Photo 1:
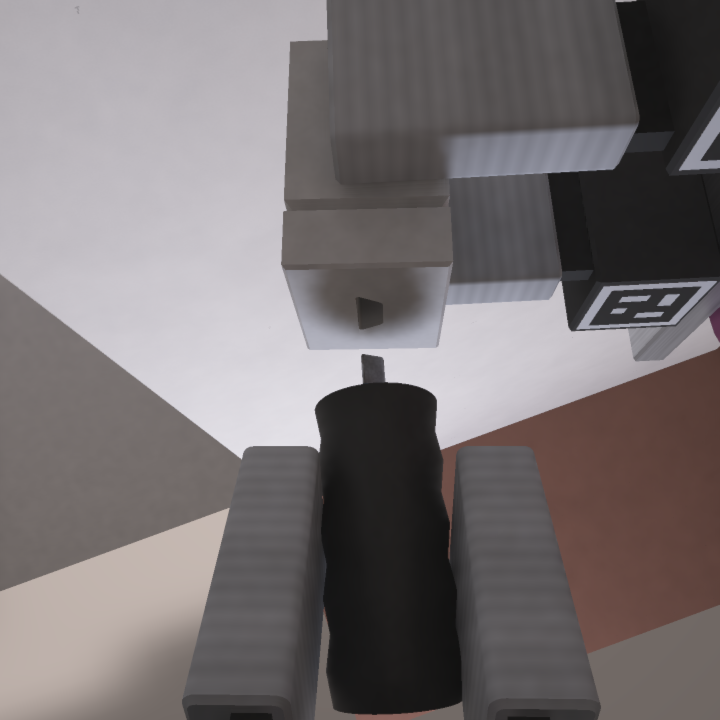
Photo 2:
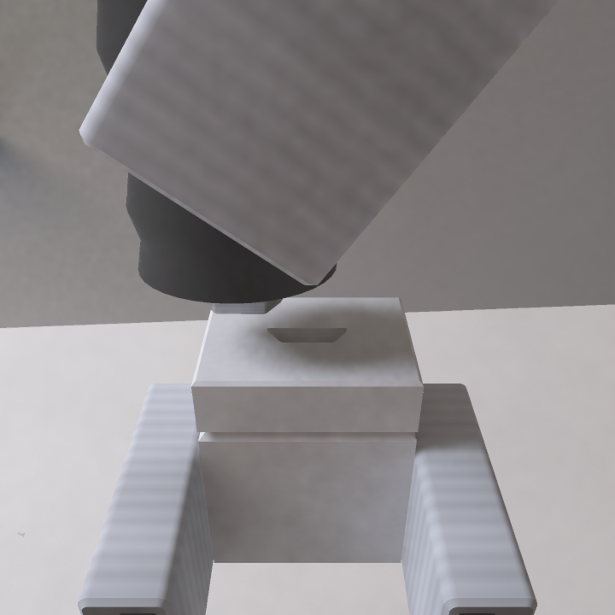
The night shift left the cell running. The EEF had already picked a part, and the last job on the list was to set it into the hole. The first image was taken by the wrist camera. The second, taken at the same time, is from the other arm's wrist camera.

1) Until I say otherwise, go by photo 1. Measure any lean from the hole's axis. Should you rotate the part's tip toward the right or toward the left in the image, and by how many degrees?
Toward the right, 4°
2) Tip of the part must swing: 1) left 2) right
2
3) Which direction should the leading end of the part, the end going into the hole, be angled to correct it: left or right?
right
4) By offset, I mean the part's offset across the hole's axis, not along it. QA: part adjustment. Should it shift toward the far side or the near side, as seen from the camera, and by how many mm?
Near side, 7.1 mm
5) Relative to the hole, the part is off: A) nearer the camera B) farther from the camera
B
